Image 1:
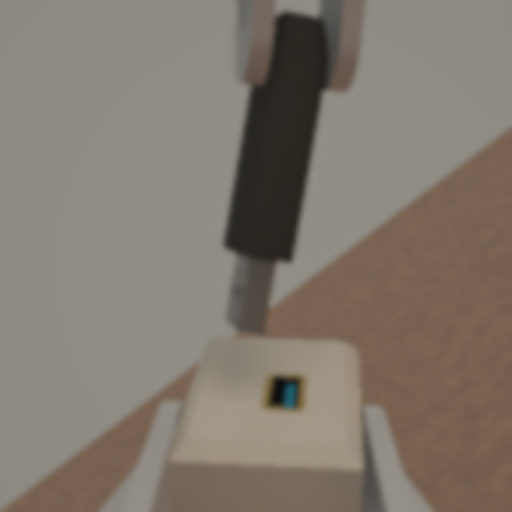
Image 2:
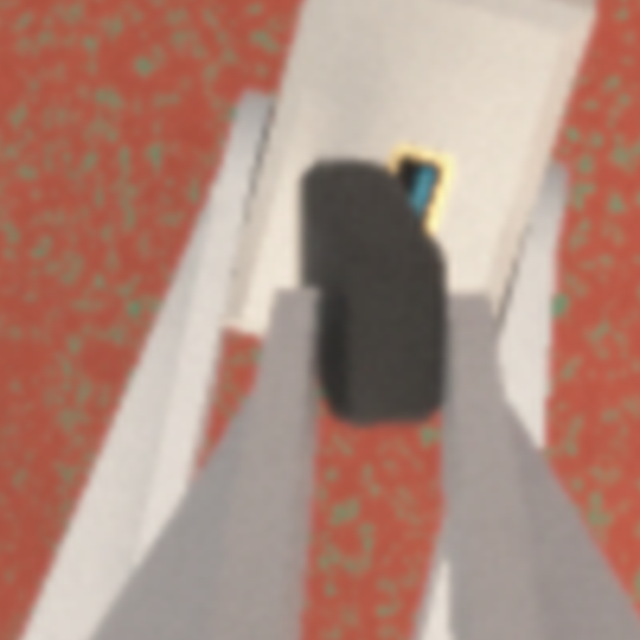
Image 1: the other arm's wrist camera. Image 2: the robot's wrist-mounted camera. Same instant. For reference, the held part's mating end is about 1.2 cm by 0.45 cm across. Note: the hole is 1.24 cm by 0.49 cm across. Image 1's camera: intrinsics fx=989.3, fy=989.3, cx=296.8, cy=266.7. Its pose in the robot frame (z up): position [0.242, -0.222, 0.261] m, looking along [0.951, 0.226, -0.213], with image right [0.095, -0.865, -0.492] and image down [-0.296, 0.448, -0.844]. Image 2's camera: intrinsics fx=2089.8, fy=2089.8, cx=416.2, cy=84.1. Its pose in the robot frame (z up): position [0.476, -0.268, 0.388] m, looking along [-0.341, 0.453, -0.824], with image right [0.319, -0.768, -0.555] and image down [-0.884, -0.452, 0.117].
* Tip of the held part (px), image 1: x=243, y=328
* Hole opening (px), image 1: x=284, y=392
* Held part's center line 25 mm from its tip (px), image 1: x=270, y=176
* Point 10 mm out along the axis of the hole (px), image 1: x=286, y=334
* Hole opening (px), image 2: x=407, y=210
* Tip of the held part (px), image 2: x=336, y=216
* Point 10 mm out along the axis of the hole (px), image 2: x=399, y=249
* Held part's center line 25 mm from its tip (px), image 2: x=361, y=274
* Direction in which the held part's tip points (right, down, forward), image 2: [-0.13, -0.14, 0.98]
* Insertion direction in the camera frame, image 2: [0.08, -0.33, 0.94]
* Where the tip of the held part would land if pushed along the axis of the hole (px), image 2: x=347, y=177
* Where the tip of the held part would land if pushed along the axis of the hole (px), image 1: x=242, y=385
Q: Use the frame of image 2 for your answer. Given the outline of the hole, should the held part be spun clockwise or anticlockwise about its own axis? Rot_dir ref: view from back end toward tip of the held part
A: Clockwise
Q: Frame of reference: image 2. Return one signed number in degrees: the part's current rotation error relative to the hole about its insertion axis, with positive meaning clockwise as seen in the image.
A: -15
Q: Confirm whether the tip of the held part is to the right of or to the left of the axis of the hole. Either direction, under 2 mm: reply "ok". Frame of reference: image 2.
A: Left
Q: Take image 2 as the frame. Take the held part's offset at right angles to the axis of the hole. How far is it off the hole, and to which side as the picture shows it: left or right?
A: 7.0 mm to the left
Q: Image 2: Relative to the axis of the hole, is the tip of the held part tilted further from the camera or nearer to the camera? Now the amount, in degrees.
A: 14 degrees further
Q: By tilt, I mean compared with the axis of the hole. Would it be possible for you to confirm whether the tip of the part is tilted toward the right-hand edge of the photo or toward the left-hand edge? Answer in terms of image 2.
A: It is tilted toward the left-hand edge.
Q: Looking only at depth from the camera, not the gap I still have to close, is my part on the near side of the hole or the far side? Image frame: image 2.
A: It's on the near side.
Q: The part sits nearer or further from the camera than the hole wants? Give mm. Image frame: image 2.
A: Nearer, 2.0 mm.
